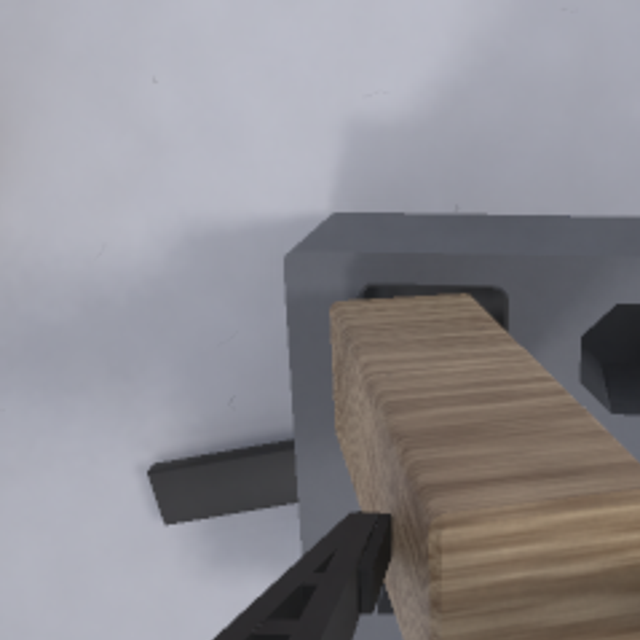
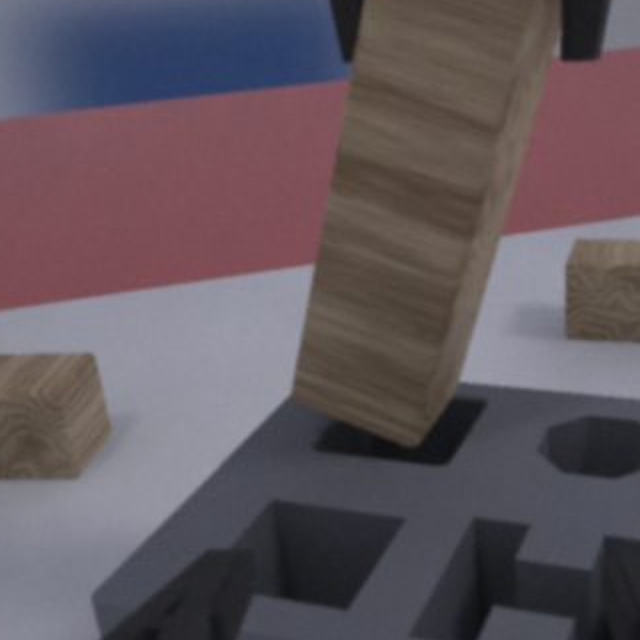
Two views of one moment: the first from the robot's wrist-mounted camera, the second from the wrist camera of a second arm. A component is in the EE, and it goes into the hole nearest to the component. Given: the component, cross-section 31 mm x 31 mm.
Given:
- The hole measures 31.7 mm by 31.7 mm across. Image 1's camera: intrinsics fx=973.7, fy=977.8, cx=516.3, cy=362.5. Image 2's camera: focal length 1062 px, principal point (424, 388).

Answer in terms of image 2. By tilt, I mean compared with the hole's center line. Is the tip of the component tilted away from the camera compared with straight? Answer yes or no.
yes
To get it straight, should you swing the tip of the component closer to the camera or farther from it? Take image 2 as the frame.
closer
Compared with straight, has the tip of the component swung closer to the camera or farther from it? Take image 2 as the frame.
farther
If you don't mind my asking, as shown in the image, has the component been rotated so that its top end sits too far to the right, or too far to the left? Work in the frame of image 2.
Its top end sits 16° too far to the right.
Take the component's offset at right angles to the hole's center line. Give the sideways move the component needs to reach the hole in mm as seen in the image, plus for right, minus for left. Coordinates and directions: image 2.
+5.6 mm
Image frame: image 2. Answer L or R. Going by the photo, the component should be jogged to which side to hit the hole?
R
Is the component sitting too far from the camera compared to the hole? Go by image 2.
Yes
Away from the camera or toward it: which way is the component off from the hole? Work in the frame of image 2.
away
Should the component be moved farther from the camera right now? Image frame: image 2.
No
